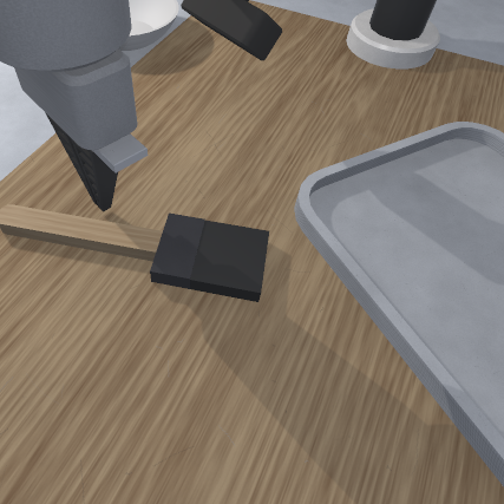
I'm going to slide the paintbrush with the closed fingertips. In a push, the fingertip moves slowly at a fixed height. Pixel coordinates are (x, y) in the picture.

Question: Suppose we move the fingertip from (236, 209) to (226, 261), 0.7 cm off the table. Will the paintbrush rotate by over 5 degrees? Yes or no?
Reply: Yes

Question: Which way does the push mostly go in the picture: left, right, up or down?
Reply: down
